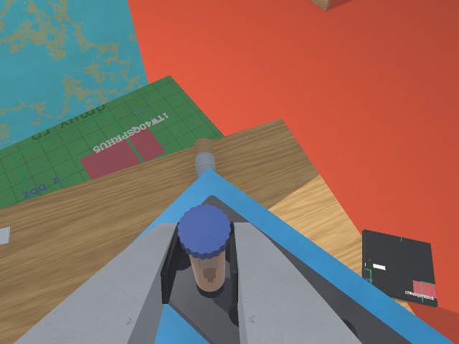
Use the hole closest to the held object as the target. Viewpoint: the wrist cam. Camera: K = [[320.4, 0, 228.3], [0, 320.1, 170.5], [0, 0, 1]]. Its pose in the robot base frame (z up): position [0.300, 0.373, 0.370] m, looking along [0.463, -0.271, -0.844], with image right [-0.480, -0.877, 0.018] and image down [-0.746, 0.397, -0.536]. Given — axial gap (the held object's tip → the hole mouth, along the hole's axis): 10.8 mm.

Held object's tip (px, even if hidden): (210, 277)
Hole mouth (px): (210, 282)
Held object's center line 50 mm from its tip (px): (206, 247)
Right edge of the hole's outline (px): (225, 282)
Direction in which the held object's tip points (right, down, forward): [-0.01, 0.55, 0.83]
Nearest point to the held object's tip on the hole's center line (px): (210, 278)
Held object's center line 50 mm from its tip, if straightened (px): (207, 250)
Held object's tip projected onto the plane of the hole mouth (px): (210, 281)
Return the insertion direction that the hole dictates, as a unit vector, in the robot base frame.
[0.00, 0.00, -1.00]
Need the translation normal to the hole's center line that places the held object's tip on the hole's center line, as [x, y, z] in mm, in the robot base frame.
[-0.6, 0.4, 0.0]
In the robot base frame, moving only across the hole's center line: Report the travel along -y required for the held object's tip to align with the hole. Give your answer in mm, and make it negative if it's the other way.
0
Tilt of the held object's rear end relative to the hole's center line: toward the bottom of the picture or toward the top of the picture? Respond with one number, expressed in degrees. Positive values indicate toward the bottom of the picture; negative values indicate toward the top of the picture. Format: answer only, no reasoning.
-1
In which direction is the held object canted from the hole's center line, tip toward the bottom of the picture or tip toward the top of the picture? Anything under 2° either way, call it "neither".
neither
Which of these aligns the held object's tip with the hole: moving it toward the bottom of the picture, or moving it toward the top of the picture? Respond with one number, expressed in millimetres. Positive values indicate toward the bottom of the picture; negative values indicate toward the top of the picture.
+1
